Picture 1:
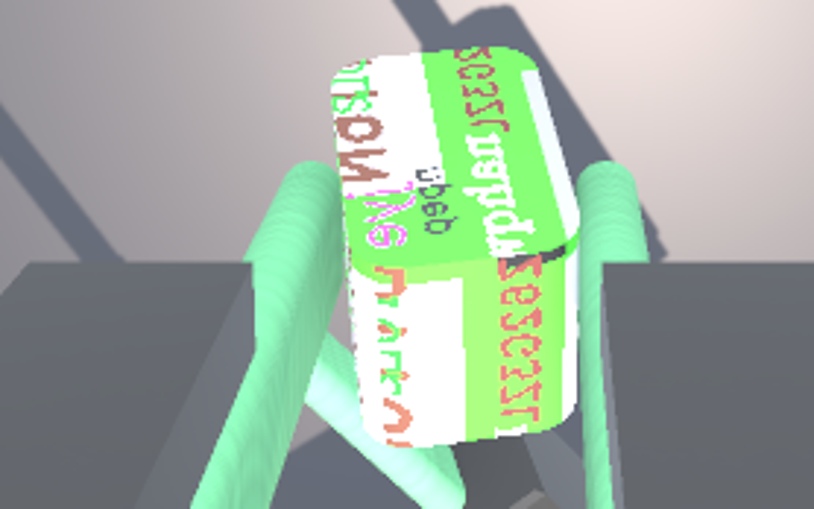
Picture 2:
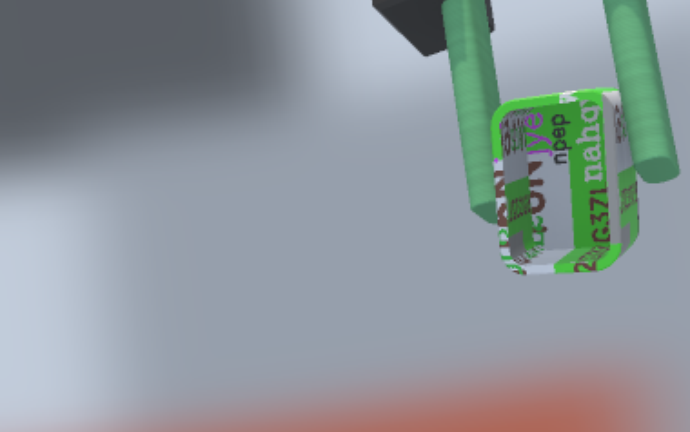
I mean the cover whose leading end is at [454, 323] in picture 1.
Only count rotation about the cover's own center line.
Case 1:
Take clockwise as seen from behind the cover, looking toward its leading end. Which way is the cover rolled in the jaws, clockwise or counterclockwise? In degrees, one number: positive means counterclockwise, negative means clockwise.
+10
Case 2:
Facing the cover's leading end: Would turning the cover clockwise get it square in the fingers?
no
